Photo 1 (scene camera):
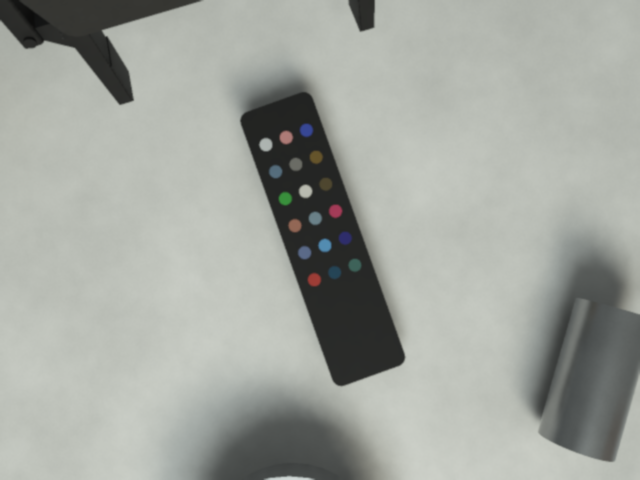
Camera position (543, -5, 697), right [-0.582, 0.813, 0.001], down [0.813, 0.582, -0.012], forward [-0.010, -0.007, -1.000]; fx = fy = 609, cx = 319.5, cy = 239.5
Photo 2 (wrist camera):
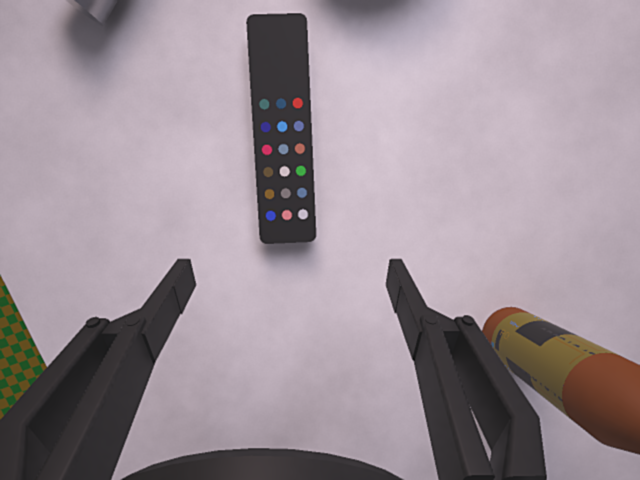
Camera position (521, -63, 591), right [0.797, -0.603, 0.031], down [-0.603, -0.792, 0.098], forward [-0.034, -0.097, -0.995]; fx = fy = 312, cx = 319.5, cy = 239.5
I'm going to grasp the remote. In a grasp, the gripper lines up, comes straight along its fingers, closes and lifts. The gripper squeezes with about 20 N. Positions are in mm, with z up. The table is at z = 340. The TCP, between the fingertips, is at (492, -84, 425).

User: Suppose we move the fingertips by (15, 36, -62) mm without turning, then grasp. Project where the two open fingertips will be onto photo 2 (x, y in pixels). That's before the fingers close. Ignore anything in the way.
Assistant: (209, 203) and (354, 204)

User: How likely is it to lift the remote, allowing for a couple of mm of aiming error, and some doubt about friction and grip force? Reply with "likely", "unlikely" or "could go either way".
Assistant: unlikely
